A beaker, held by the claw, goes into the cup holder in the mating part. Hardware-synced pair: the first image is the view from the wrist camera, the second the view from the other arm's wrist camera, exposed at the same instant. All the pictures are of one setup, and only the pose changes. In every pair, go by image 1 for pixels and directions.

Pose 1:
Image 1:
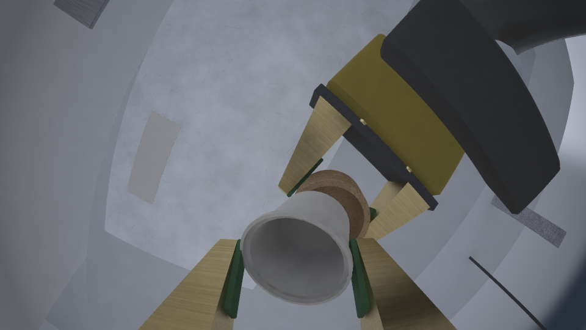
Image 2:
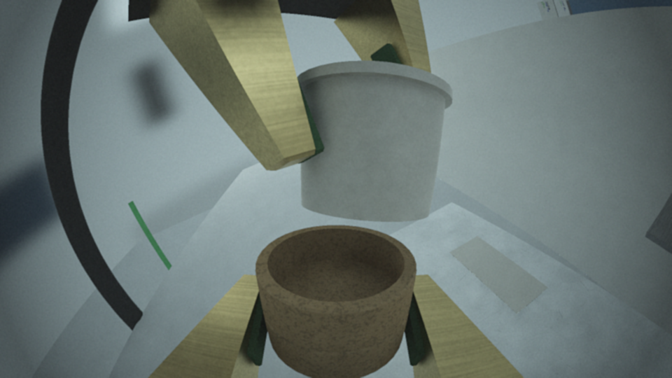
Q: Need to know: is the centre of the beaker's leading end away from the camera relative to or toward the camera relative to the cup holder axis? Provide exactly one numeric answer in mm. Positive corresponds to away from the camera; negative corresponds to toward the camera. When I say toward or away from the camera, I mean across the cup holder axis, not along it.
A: -3
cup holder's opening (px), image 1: [328, 220]
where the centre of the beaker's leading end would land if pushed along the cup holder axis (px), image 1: [314, 214]
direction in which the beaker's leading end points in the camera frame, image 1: [0.31, -0.23, 0.92]

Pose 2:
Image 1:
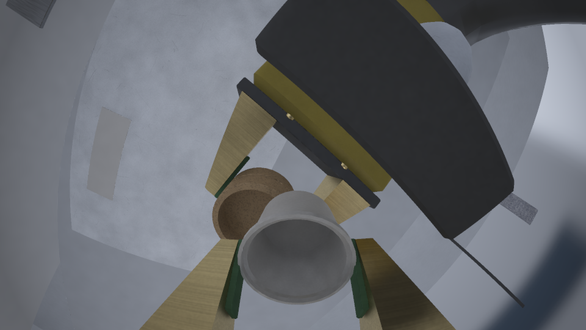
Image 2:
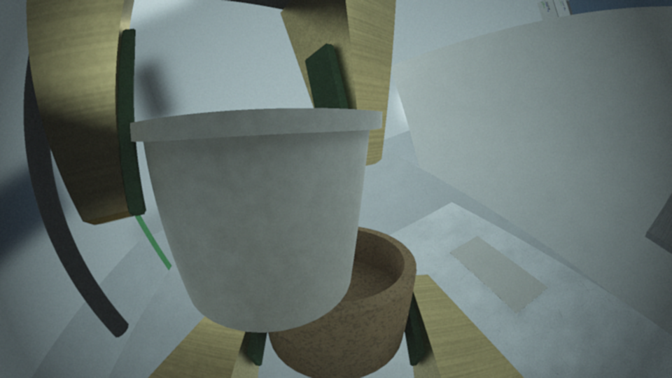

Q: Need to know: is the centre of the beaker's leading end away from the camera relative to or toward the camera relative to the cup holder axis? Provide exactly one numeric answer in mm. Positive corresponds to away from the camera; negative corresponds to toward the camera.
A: -7
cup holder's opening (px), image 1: [252, 223]
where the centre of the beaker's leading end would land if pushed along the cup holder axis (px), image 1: [297, 216]
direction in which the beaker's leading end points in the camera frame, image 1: [0.02, -0.24, 0.97]

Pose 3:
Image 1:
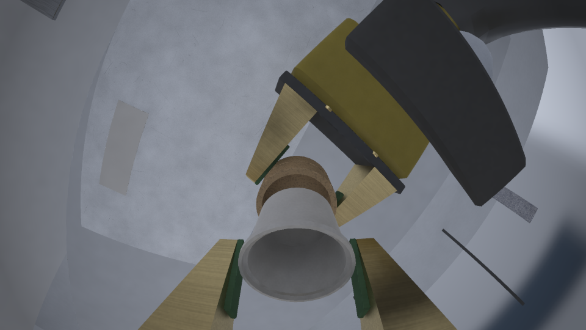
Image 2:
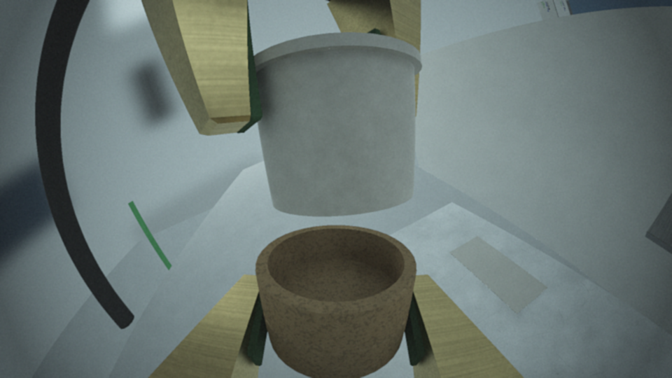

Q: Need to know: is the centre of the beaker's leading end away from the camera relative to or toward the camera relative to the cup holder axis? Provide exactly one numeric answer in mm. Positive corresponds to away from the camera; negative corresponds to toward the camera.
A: -2
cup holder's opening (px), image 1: [296, 207]
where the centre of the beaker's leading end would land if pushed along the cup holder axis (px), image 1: [296, 203]
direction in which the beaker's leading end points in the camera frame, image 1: [0.01, -0.38, 0.93]
